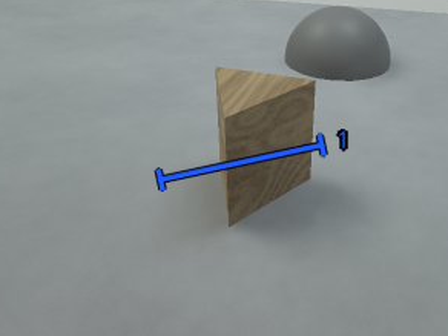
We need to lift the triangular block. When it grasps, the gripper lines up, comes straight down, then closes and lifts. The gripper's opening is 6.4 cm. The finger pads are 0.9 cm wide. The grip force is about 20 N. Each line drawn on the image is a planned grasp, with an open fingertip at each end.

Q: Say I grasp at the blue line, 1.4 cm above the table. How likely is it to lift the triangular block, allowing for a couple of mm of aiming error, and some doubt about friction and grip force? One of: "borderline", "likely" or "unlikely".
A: likely
